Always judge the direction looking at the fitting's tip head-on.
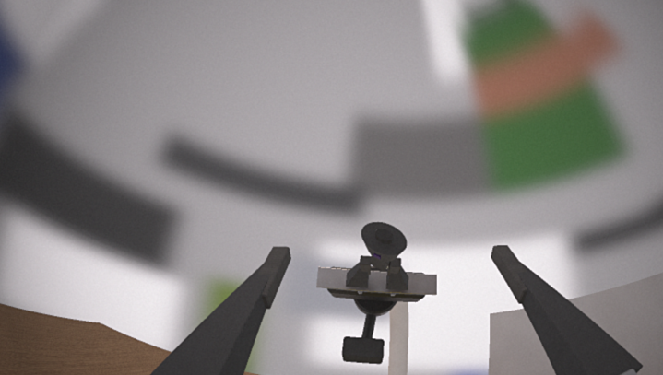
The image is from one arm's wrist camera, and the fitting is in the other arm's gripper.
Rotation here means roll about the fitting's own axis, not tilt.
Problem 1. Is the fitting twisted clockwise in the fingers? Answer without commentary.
yes

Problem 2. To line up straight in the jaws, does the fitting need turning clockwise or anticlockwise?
anticlockwise

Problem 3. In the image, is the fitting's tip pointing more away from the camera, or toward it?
toward
